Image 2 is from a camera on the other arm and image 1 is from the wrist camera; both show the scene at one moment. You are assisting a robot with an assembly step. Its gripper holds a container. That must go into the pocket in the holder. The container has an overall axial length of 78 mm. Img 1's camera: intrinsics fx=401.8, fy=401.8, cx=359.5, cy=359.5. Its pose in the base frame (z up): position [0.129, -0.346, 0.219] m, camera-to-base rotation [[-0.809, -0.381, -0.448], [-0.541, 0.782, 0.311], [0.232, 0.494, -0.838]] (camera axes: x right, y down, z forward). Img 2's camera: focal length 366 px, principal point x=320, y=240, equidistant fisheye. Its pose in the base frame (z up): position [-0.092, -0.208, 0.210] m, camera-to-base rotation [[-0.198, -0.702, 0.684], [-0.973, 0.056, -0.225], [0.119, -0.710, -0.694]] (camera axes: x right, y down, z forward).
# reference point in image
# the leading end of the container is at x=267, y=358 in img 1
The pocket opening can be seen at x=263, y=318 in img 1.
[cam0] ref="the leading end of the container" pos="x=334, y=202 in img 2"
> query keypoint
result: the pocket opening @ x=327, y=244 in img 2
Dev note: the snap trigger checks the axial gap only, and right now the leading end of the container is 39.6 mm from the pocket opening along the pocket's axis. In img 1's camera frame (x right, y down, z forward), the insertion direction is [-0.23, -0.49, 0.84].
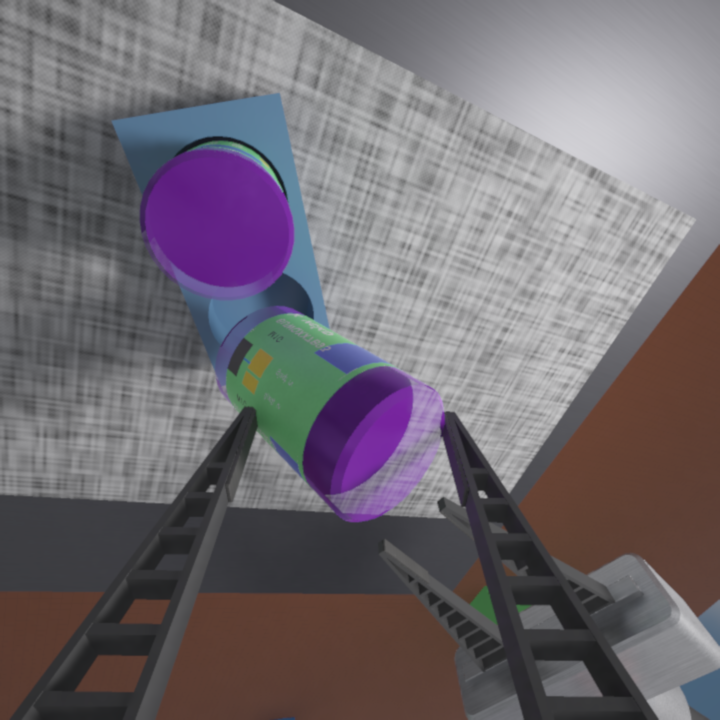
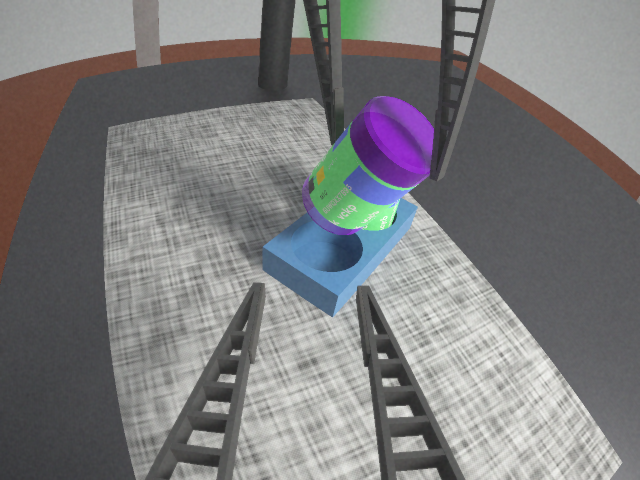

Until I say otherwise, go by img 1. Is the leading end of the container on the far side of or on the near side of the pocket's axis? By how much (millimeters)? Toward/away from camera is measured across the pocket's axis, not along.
Far side, 1.0 mm
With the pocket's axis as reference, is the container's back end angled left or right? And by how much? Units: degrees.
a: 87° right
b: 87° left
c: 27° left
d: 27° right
d
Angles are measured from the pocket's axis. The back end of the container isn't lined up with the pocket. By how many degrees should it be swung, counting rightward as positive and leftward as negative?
-27°
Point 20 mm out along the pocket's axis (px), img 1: x=264, y=335
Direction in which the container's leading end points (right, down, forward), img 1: [-0.65, -0.39, 0.65]
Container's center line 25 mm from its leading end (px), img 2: x=354, y=183
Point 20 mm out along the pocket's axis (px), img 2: x=331, y=223
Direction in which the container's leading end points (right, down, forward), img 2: [-0.42, 0.37, 0.82]
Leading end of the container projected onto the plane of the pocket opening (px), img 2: x=326, y=245
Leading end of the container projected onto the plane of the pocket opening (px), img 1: x=264, y=320
